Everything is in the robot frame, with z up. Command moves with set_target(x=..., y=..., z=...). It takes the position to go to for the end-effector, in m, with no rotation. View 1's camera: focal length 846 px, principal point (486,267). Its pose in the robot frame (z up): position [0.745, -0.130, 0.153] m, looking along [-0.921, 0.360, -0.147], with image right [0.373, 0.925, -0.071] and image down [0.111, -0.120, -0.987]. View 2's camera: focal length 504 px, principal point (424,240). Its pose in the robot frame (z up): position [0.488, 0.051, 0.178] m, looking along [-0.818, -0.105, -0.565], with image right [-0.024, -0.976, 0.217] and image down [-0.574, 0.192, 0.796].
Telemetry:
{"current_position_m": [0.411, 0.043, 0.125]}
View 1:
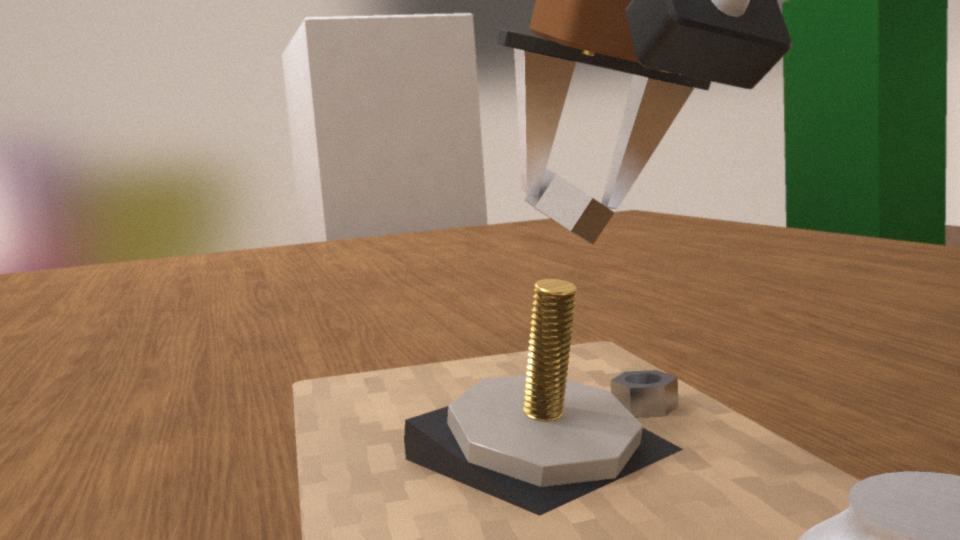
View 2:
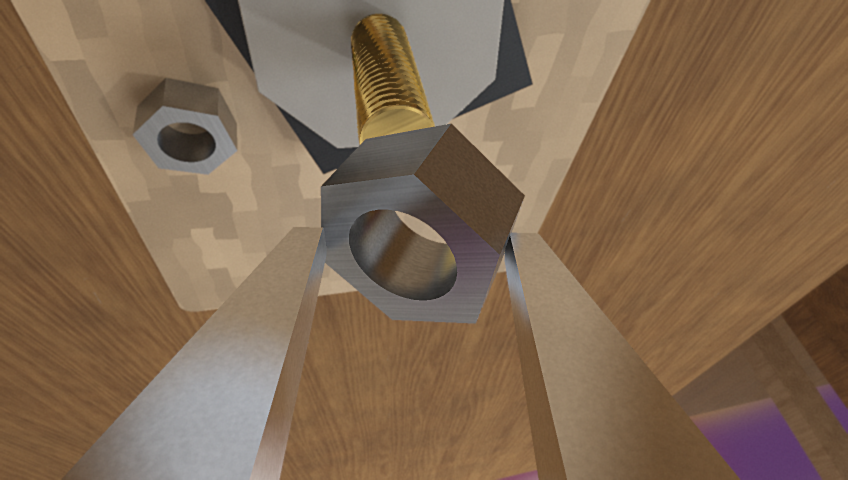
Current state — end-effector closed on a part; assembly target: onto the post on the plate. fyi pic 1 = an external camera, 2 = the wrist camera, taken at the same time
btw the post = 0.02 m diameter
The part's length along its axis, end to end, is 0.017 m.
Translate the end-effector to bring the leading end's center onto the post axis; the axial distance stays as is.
set_target(x=0.407, y=0.048, z=0.126)
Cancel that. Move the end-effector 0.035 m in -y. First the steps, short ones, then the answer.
Now at [0.411, 0.043, 0.125]
Move by [0.000, -0.035, 0.000]
x: 0.411 + 0.000 = 0.411
y: 0.043 - 0.035 = 0.008
z: 0.125 + 0.000 = 0.125
=> set_target(x=0.411, y=0.008, z=0.125)
